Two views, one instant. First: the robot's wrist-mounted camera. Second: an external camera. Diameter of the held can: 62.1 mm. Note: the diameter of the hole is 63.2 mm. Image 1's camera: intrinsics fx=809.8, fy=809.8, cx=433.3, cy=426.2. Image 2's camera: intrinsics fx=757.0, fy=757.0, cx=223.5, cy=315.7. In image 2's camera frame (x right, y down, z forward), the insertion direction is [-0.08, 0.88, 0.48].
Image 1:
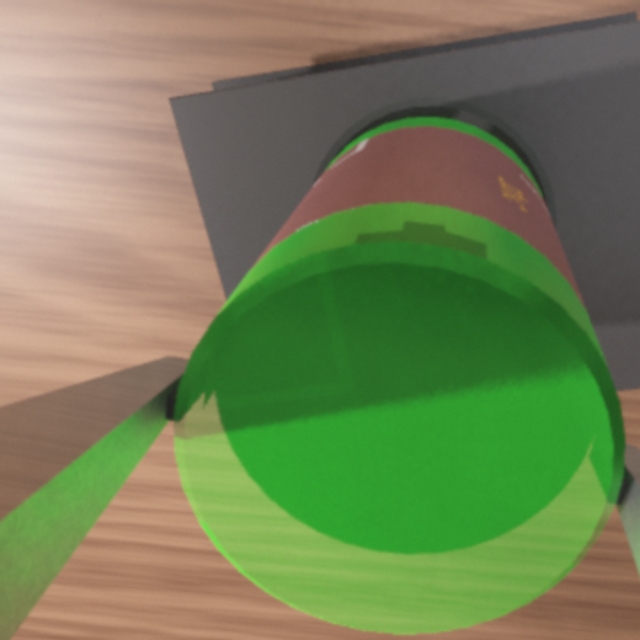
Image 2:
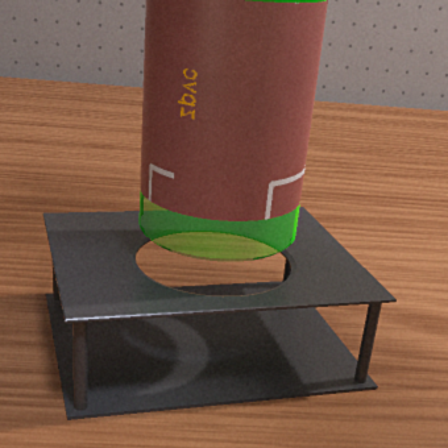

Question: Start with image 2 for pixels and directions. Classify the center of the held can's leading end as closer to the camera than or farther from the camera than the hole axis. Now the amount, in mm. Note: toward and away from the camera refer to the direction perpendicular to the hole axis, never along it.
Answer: Farther, 0.2 mm

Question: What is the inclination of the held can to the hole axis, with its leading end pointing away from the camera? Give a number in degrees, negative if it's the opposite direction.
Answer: 0
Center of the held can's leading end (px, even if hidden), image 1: (427, 244)
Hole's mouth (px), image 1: (431, 231)
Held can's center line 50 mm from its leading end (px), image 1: (418, 312)
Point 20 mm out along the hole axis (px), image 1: (428, 252)
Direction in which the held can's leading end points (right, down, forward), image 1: [0.03, -0.48, 0.88]
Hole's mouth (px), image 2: (214, 258)
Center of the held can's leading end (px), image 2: (217, 231)
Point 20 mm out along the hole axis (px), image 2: (217, 212)
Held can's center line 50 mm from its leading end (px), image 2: (228, 104)
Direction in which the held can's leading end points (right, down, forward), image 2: [-0.08, 0.88, 0.48]
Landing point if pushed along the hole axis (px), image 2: (215, 258)
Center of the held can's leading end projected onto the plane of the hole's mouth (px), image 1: (429, 231)
